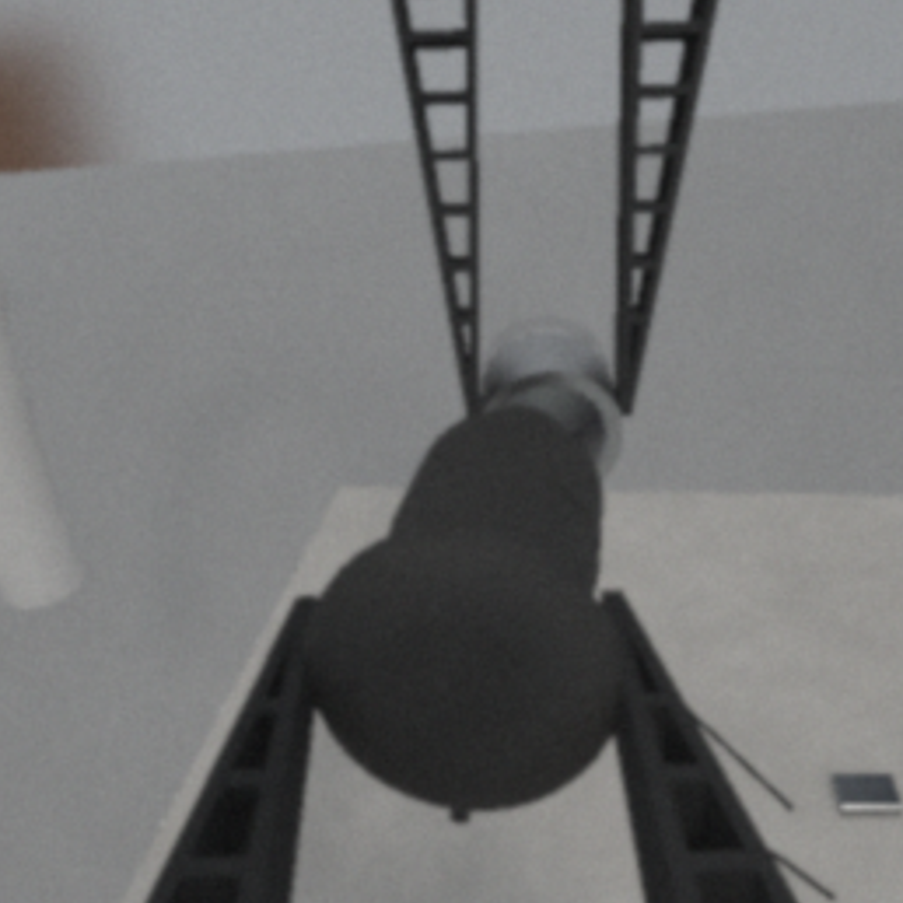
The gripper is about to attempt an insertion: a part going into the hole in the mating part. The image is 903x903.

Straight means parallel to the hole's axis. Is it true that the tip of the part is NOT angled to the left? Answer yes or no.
yes

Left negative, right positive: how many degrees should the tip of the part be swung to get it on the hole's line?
-6.1°

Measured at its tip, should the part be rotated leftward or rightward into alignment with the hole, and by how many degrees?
Leftward, 6.1°

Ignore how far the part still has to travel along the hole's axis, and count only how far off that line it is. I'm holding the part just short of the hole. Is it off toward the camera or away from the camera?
It's off toward the camera.

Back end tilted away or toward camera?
toward

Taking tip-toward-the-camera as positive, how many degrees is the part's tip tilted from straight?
-7.1 degrees

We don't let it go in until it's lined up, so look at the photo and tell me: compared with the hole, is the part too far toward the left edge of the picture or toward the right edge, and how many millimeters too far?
Toward the left edge, 7.2 mm

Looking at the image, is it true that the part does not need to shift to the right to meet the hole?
No
